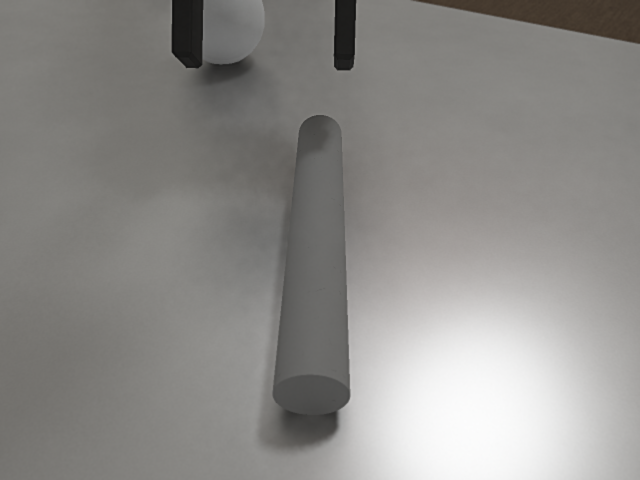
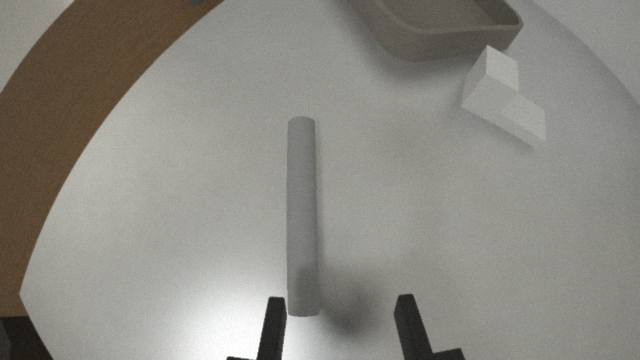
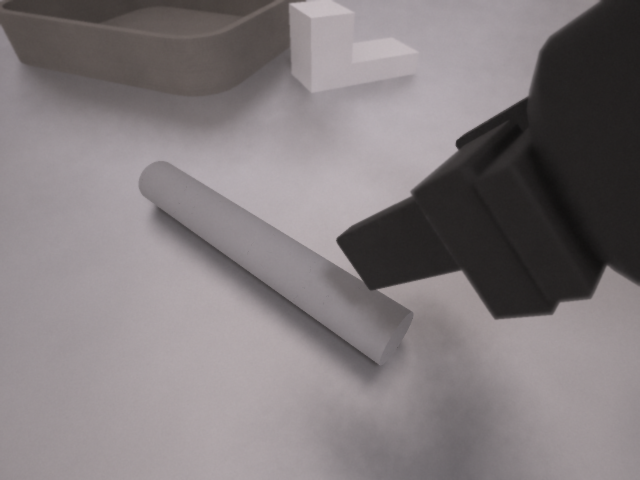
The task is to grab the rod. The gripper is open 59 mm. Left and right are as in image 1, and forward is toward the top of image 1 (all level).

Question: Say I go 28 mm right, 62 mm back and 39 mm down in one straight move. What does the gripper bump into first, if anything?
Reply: Nothing
